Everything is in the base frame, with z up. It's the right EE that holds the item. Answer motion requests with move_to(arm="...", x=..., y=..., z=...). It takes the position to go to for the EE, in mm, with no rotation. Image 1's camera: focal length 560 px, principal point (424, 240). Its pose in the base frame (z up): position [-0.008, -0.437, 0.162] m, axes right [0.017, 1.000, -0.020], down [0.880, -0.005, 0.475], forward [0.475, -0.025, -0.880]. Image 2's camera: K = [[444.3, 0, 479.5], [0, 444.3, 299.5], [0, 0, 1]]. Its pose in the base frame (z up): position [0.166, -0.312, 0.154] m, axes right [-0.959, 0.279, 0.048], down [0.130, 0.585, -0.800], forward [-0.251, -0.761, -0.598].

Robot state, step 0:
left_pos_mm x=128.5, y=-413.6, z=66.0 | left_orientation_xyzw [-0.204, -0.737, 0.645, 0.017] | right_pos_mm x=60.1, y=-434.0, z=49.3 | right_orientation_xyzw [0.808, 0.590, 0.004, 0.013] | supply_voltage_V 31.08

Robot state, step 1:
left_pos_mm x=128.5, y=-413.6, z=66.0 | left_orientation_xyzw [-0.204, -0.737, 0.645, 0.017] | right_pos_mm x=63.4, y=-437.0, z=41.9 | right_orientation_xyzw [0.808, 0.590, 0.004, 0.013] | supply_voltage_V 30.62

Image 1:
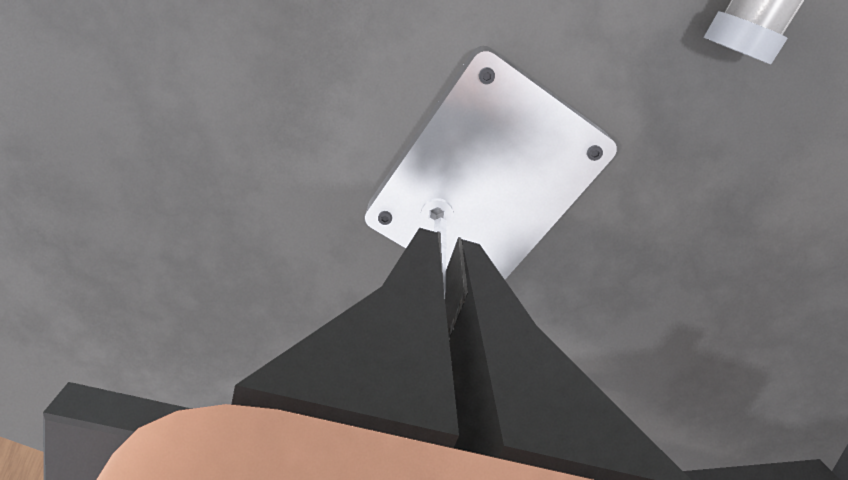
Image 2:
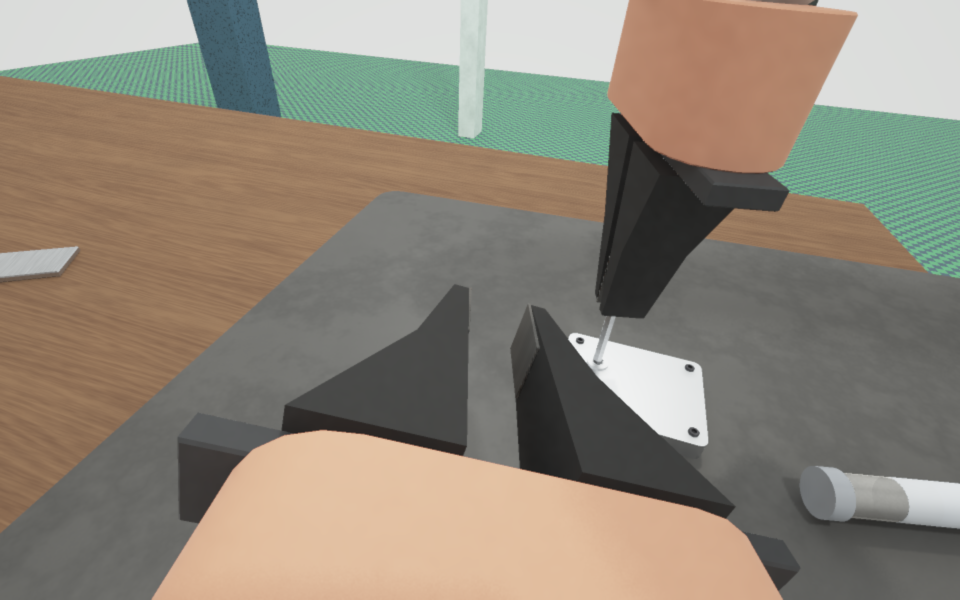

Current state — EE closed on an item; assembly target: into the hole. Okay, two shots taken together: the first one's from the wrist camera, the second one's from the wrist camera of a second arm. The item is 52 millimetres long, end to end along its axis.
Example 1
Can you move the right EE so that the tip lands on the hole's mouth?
move_to(arm="right", x=61.9, y=-438.0, z=39.4)

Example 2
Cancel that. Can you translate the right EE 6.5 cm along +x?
move_to(arm="right", x=128.4, y=-437.0, z=41.9)

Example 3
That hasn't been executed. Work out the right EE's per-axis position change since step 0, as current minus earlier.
x=3.3, y=-3.0, z=-7.4

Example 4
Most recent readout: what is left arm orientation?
[-0.204, -0.737, 0.645, 0.017]
